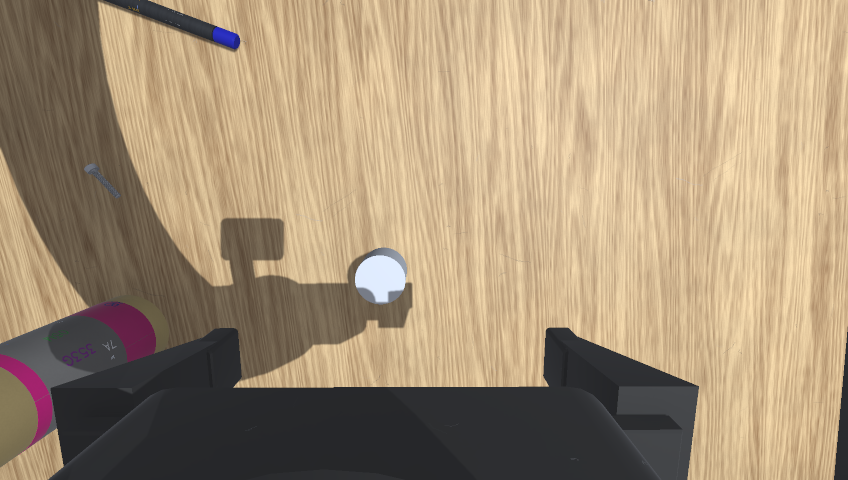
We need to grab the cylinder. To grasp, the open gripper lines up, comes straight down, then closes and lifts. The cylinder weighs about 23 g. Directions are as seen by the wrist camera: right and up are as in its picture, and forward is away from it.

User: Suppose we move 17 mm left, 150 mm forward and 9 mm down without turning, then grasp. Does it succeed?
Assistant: No.

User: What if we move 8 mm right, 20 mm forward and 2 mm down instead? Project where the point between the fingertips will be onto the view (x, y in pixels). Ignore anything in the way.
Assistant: [417, 343]

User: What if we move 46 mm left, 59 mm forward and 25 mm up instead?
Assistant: [308, 268]

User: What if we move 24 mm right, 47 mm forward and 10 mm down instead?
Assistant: [452, 345]

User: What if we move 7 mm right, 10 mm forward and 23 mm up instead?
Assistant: [413, 282]

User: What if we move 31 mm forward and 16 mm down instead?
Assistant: [398, 369]

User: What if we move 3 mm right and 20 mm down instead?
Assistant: [402, 412]

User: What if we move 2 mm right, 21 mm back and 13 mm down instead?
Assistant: [393, 418]

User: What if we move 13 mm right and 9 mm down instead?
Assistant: [430, 380]
